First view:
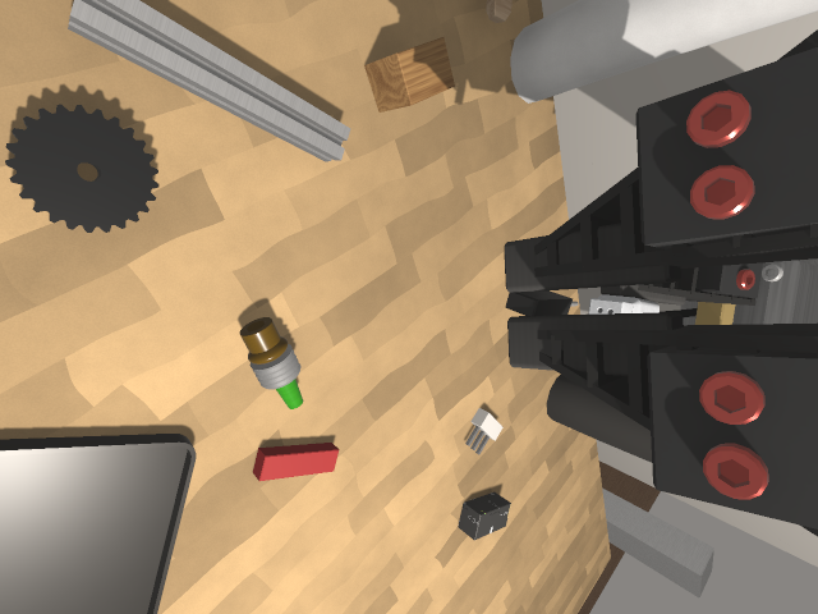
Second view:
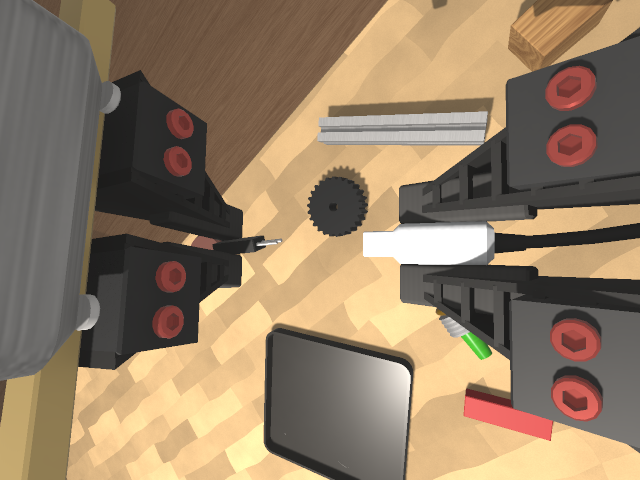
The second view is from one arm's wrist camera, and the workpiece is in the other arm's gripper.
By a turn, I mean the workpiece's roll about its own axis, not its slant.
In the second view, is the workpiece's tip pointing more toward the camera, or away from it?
Toward

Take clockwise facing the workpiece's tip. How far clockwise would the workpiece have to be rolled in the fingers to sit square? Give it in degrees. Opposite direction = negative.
21.2
